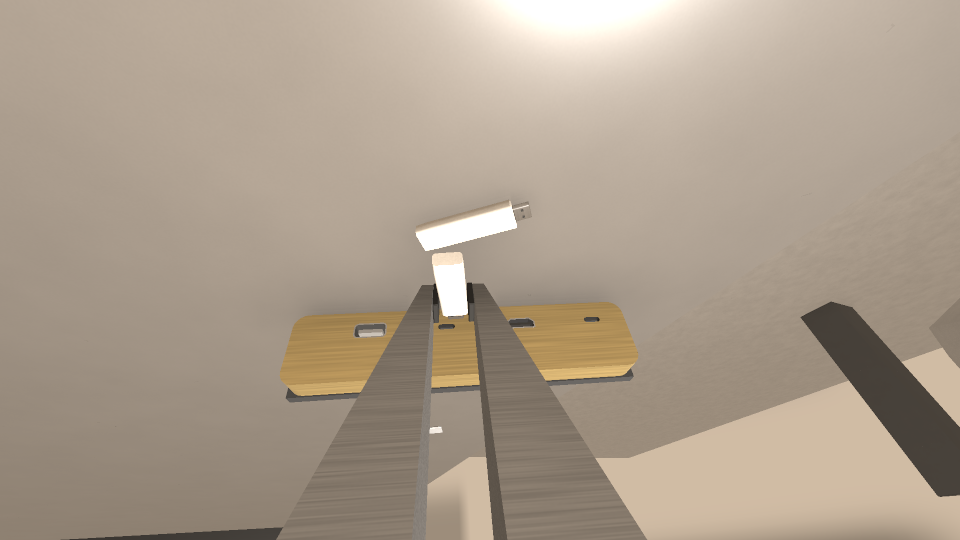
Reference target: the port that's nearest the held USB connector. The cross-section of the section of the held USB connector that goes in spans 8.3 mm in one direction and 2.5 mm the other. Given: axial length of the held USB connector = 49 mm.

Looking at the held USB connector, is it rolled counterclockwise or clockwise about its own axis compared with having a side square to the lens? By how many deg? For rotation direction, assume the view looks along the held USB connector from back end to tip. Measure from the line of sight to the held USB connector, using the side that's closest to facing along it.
6 degrees clockwise
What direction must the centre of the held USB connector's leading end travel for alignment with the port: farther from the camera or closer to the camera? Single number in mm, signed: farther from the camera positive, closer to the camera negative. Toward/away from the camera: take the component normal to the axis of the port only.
2.4
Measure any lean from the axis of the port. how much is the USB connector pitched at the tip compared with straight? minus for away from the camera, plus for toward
-4°
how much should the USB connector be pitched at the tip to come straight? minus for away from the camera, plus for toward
+4°
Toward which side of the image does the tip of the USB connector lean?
Right
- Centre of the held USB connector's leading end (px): x=456, y=317
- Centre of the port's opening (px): x=446, y=326
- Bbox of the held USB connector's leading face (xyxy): [448, 314, 464, 319]
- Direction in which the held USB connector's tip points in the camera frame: [0.02, 0.57, 0.82]
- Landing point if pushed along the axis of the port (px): x=456, y=330
